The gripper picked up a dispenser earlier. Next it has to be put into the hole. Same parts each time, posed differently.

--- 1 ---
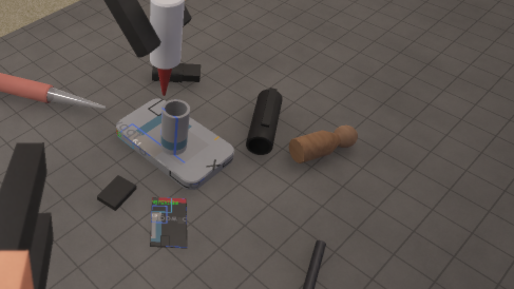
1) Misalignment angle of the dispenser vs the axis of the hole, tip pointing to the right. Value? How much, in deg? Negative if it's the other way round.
0
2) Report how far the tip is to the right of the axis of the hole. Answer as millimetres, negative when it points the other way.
-8
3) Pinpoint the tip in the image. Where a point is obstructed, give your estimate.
(163, 94)
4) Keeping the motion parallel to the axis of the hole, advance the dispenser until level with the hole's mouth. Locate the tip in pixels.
(163, 102)
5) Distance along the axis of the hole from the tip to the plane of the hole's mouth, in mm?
6 mm

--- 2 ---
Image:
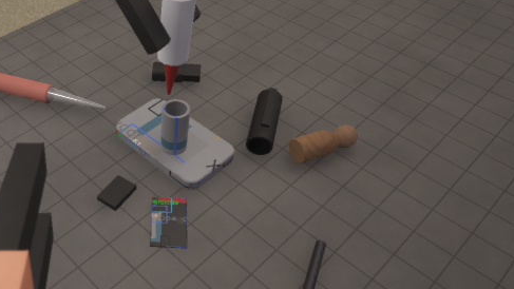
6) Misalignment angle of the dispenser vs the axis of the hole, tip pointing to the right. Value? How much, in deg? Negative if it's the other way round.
-3
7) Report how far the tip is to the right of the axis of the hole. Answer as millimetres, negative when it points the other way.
-5
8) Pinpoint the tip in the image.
(168, 93)
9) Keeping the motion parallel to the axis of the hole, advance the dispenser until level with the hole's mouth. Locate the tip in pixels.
(168, 100)
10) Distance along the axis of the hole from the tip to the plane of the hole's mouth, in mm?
6 mm

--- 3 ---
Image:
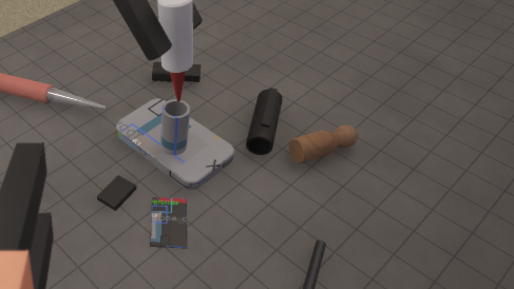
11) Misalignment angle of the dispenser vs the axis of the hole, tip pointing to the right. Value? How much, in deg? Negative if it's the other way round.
+5
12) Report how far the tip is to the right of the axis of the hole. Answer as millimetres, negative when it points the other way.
+1
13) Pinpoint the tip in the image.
(178, 100)
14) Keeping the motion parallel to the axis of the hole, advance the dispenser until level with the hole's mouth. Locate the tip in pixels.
(178, 110)
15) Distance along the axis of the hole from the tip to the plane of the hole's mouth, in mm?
8 mm

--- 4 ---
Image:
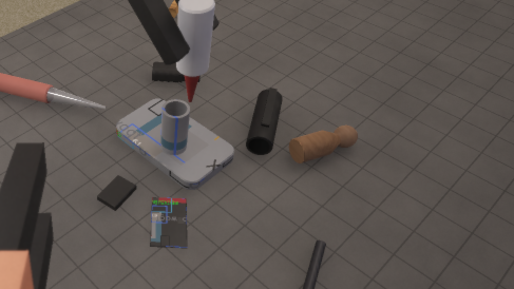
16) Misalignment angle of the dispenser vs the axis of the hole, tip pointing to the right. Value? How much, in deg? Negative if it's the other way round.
+1
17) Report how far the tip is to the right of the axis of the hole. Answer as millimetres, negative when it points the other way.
+8
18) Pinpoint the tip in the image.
(190, 101)
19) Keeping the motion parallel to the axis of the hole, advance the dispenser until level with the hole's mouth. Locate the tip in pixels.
(189, 114)
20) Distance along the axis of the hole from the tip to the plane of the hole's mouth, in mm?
11 mm

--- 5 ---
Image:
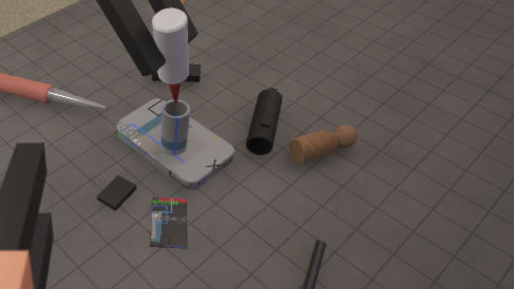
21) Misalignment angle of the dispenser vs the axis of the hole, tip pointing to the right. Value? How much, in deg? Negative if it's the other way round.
+5
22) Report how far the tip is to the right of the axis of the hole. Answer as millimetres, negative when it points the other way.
0
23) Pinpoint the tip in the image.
(175, 101)
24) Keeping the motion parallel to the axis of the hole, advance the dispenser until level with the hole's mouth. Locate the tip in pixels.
(175, 105)
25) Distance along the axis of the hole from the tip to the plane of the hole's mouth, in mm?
3 mm

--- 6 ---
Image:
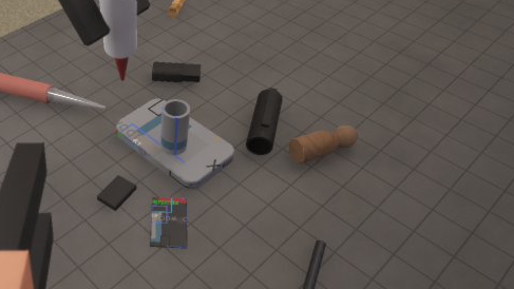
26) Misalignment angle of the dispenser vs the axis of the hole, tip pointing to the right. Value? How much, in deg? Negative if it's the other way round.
0
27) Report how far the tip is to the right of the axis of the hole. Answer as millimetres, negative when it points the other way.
-33
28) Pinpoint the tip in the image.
(122, 79)
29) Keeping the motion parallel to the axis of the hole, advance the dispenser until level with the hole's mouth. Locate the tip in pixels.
(124, 110)
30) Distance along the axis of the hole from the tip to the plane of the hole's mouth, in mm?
25 mm

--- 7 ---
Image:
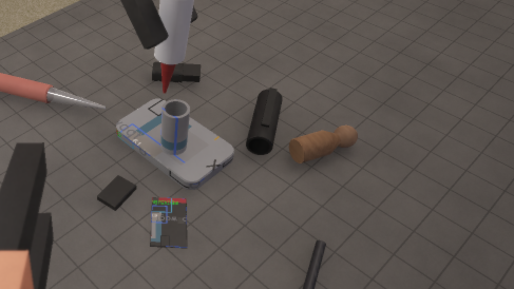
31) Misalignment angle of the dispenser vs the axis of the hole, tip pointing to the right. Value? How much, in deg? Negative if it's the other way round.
-5
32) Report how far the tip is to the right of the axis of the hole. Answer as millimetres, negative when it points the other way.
-8
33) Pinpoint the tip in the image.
(164, 92)
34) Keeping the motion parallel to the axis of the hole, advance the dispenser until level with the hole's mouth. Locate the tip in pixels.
(164, 102)
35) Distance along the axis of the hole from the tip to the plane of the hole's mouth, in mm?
8 mm

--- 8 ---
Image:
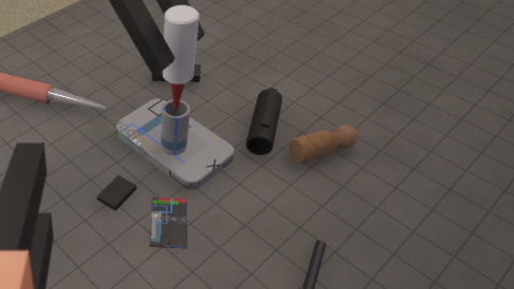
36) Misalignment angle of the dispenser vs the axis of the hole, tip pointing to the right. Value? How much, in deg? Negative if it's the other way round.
0
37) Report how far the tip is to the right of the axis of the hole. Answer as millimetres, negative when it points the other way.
0
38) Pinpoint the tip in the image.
(176, 108)
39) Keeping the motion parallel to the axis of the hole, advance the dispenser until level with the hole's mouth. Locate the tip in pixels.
(175, 108)
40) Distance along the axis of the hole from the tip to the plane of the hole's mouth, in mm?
0 mm
